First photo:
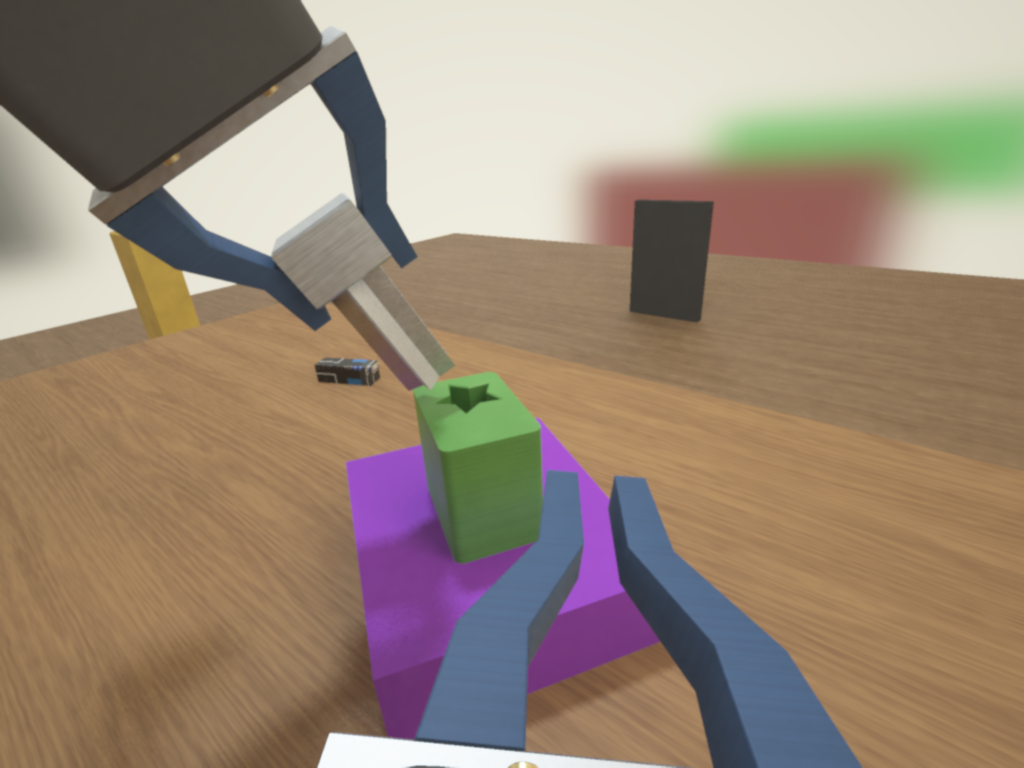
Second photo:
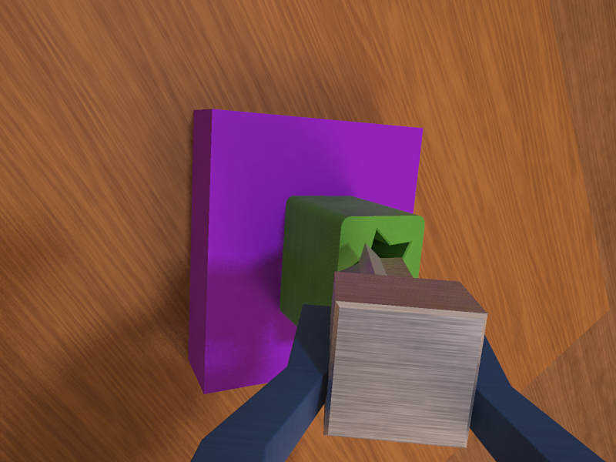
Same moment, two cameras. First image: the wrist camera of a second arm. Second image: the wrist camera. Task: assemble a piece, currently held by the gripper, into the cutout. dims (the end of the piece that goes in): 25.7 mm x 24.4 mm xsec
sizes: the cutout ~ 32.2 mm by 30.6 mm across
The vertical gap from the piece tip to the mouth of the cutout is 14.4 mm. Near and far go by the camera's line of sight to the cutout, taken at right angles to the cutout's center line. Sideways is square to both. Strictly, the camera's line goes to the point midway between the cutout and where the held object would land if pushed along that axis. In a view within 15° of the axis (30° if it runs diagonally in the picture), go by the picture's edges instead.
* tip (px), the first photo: [432, 373]
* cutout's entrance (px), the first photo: [467, 395]
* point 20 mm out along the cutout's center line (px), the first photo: [463, 357]
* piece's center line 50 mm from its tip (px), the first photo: [362, 287]
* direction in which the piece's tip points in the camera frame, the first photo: [0.49, 0.70, 0.52]
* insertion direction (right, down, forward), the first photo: [0.05, 0.90, 0.43]
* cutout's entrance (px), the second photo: [383, 265]
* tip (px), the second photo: [372, 274]
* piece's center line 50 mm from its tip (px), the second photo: [387, 323]
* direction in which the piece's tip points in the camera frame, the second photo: [0.04, -0.20, 0.98]
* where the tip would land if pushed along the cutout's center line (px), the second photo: [354, 264]
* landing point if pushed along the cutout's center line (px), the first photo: [435, 401]
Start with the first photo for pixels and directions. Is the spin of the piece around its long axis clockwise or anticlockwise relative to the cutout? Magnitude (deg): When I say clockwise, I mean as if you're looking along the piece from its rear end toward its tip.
0°
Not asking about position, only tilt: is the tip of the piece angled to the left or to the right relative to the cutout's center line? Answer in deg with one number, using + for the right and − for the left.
28
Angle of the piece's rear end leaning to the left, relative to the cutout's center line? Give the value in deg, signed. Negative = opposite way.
28
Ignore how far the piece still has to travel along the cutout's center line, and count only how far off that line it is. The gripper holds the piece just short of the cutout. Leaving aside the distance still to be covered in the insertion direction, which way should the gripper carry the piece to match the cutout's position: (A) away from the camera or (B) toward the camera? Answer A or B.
A
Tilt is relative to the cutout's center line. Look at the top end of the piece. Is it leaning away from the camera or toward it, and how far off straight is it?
Toward the camera, 6 degrees
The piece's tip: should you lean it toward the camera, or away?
toward
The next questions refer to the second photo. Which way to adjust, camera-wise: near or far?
Far.
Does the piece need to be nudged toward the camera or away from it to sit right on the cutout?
Away from it
